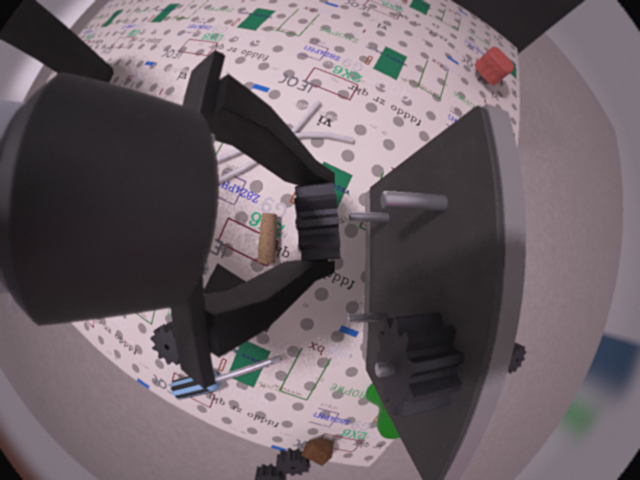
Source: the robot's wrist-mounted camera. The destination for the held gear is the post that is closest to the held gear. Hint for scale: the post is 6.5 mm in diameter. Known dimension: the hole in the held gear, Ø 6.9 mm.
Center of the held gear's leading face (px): (336, 220)
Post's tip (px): (348, 216)
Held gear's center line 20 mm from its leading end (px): (302, 223)
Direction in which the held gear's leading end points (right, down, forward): [1.00, -0.09, -0.02]
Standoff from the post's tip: 10.4 mm
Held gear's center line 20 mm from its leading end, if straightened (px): (301, 220)
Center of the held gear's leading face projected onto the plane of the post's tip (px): (354, 220)
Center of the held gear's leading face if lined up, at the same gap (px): (332, 216)
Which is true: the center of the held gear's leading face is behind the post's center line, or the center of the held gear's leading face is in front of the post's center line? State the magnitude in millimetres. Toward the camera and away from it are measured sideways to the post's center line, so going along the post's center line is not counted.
Can't tell exactly from this view: somewhere between 25.0 mm in front and 10.0 mm in front. A closer look or another angle would help.
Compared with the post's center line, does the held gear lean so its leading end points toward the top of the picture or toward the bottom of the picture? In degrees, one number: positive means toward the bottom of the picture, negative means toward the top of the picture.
-6
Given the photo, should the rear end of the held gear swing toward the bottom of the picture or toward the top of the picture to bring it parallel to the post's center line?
Up
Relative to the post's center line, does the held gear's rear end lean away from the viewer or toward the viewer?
Away
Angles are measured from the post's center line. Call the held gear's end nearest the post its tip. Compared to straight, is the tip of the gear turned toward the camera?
Yes
